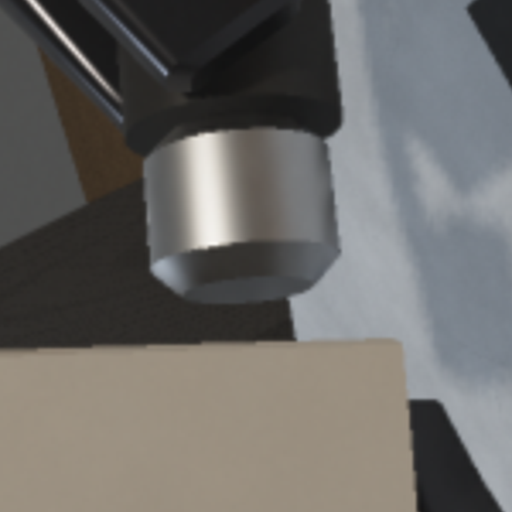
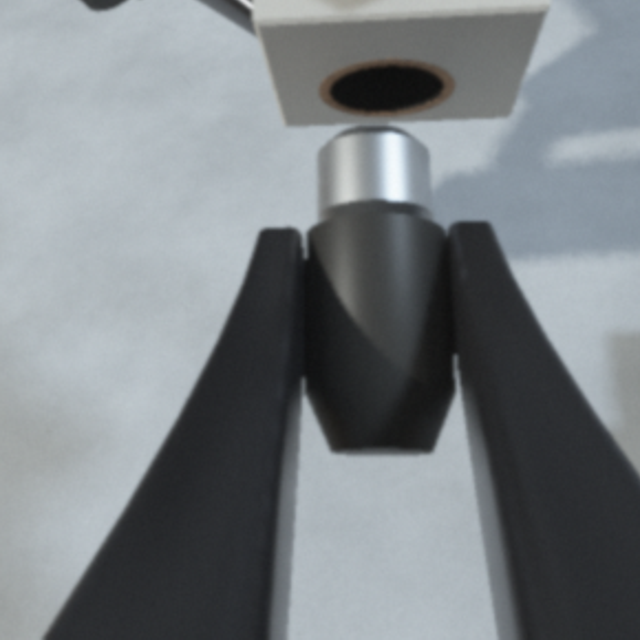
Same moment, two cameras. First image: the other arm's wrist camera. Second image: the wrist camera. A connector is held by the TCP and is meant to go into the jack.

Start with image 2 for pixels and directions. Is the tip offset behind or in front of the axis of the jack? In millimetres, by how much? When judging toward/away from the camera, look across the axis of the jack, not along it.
behind, 2.7 mm
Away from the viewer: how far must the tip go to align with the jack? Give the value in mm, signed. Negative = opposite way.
-2.7
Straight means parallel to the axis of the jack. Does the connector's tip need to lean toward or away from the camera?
It needs to lean toward the camera.
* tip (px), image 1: (247, 290)
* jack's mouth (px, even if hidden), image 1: (218, 374)
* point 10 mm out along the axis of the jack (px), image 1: (213, 258)
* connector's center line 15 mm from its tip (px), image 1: (232, 121)
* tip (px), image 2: (372, 140)
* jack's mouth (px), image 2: (386, 90)
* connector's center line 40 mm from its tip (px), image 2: (381, 443)
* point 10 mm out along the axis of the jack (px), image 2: (390, 156)
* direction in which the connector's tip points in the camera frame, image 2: [0.01, -0.90, 0.44]
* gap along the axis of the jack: 6.6 mm
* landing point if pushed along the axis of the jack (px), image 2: (370, 98)
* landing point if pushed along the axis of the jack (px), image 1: (252, 369)
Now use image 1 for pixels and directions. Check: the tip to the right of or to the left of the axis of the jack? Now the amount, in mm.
right, 2.8 mm
